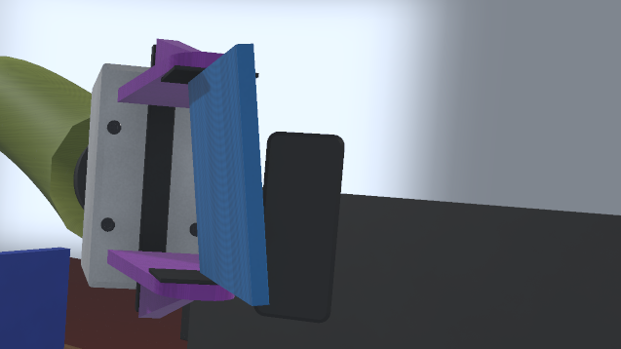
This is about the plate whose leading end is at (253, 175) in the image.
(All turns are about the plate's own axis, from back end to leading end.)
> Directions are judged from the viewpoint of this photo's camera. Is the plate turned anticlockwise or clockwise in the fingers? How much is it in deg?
7° anticlockwise

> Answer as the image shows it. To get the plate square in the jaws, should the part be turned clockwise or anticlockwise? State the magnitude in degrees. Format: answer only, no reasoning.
7° clockwise

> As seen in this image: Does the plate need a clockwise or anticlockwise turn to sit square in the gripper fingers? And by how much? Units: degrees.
7° clockwise
